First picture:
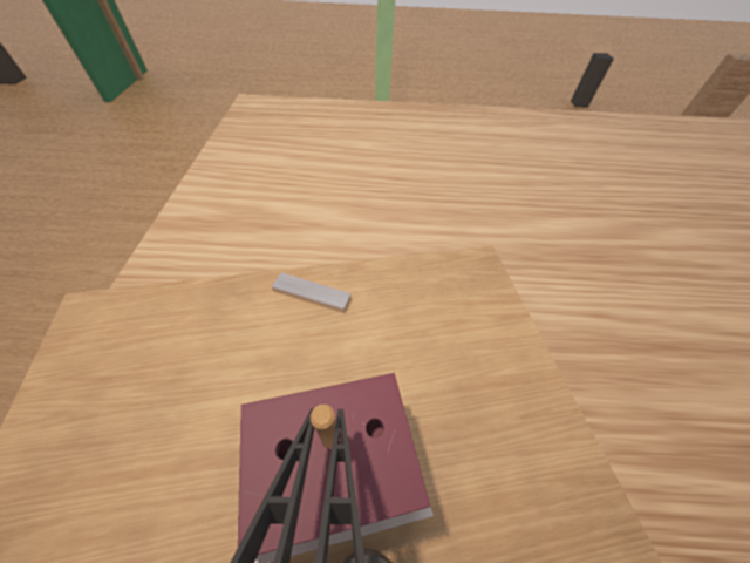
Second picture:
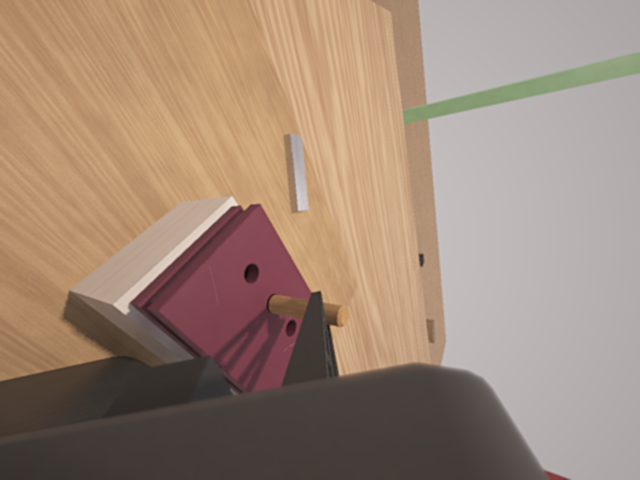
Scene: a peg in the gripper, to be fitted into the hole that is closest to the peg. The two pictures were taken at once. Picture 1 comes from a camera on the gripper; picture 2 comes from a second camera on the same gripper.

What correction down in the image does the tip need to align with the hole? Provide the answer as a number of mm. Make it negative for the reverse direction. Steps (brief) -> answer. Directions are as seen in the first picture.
Tip at (330, 438), hole at (330, 438)
Gap along the axis ≈ 0.2 mm
Pushed straight in, it lands at (330, 438)
Its miss has a component of 0.4 px down in the image
Scale that way ≈ 2.22 px/mm
Offset = 0.4 / 2.22 = 0.2 mm
Answer: -0.2
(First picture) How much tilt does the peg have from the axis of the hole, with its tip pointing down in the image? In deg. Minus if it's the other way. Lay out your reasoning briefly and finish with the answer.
Tip at (330, 438)
30 mm back along its center line: (325, 422)
If it were straight, that would be at (325, 423)
The difference has a component of 0.0 px up in the image
At about 2.55 px/mm, that's 0.0 / 2.55 = 0.0 mm
Its tail end leans asin(0.0 / 30) = 0° that way
Answer: 0
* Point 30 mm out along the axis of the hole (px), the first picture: (325, 422)
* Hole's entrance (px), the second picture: (273, 303)
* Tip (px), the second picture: (273, 303)
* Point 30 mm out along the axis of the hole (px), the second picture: (322, 312)
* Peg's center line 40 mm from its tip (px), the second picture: (342, 316)
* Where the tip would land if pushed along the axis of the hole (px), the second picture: (272, 303)
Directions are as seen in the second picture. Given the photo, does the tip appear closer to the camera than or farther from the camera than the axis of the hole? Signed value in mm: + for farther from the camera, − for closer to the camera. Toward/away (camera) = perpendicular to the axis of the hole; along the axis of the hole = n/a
-0.1
